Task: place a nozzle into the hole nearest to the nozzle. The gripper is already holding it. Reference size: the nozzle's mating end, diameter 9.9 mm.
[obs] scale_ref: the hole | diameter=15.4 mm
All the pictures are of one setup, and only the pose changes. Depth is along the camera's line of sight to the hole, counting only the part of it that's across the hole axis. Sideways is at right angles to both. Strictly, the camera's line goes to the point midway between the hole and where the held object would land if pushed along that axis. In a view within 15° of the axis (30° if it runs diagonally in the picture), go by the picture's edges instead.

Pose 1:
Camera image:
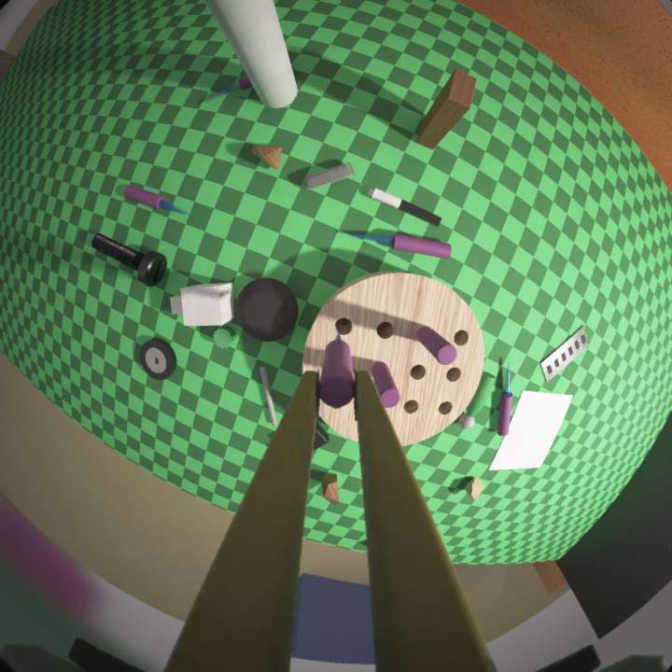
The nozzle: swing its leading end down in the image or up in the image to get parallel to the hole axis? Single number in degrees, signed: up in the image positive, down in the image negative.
0

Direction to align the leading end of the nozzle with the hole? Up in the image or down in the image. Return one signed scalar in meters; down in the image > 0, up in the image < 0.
+0.0008

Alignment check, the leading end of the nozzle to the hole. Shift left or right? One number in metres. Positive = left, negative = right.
-0.0044

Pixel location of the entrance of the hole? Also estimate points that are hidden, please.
[343, 326]

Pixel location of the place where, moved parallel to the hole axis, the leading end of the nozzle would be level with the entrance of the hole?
[338, 325]

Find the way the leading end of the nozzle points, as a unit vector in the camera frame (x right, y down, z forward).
[0.00, -0.25, 0.97]

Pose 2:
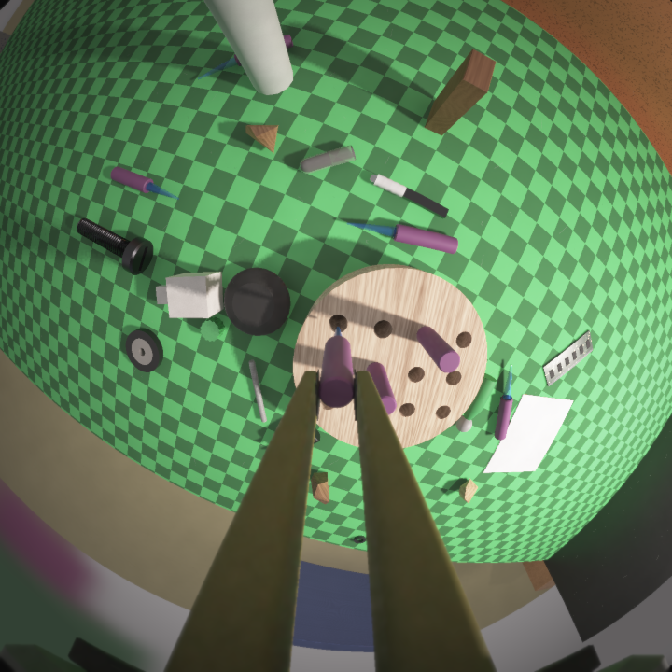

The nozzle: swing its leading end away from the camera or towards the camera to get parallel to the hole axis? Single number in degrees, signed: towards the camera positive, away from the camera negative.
0

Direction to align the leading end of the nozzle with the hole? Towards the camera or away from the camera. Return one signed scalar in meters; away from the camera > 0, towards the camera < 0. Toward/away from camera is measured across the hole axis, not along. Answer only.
0.0000

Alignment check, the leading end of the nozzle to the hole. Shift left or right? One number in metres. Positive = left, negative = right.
0.0000

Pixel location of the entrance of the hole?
[338, 323]

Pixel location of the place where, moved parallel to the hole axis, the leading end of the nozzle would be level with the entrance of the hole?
[338, 323]

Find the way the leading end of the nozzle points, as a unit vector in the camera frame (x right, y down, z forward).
[0.00, -0.30, 0.95]

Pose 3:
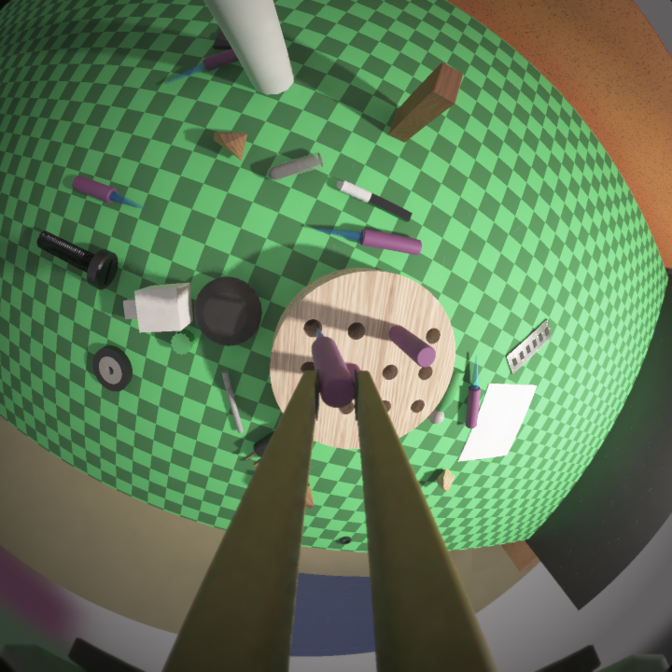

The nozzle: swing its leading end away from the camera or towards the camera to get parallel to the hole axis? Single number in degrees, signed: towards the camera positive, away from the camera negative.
0

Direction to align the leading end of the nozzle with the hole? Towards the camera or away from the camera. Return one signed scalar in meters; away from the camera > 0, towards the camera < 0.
+0.0027

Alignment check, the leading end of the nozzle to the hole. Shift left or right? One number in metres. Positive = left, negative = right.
+0.0033

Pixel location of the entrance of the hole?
[312, 328]

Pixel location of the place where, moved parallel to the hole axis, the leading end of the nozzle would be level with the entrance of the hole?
[315, 324]

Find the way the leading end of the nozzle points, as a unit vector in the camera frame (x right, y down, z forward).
[-0.16, -0.29, 0.94]

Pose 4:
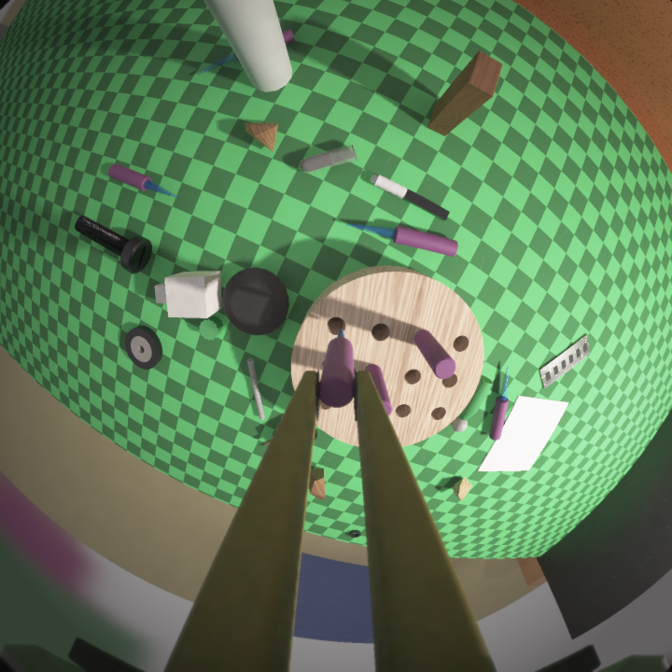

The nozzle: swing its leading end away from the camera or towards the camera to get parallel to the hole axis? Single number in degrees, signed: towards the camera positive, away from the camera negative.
+3

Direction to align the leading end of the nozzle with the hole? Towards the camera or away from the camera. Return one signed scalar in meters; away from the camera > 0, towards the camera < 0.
+0.0009

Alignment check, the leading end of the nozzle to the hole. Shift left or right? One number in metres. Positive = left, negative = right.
+0.0045

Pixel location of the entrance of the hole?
[336, 326]

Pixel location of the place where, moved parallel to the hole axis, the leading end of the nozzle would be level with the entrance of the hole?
[341, 325]

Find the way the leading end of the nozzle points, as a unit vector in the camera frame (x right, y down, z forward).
[0.03, -0.28, 0.96]

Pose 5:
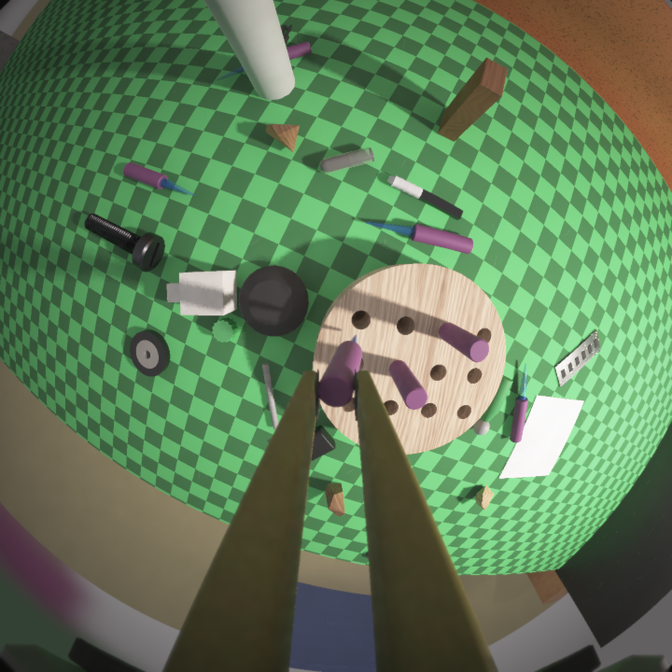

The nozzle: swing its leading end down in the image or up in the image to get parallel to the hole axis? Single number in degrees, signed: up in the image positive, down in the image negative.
-1

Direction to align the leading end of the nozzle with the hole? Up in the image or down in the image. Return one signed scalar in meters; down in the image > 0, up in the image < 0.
-0.0109

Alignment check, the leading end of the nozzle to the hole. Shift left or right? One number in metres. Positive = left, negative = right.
-0.0045

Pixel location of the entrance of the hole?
[361, 320]

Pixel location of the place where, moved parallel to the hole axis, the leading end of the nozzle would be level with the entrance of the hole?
[355, 333]

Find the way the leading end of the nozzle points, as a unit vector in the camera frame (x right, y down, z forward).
[0.14, -0.23, 0.96]

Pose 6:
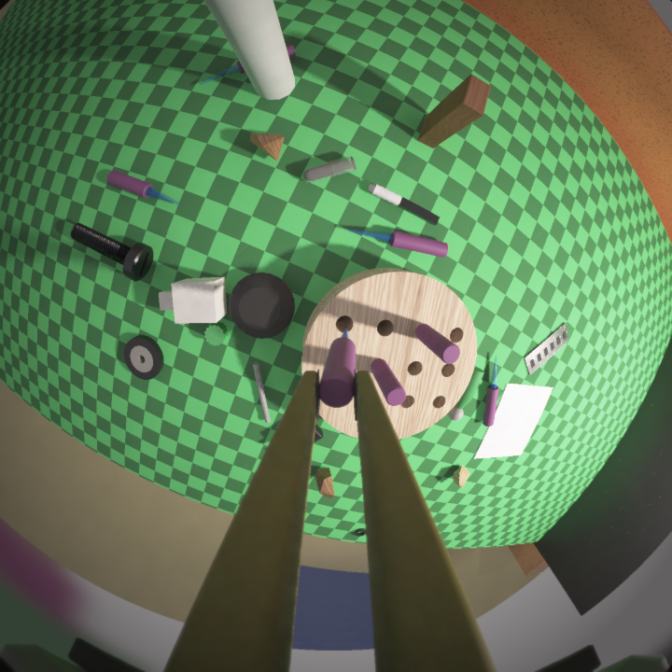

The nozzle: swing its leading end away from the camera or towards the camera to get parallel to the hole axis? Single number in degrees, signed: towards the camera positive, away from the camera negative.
+5

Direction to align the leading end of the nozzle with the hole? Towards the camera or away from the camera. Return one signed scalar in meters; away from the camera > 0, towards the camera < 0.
+0.0038

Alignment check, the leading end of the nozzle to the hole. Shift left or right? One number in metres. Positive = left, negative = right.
-0.0009

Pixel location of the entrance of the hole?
[344, 324]

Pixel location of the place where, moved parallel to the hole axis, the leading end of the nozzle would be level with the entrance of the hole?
[341, 320]

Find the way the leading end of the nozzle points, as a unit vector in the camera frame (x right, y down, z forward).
[0.06, -0.28, 0.96]
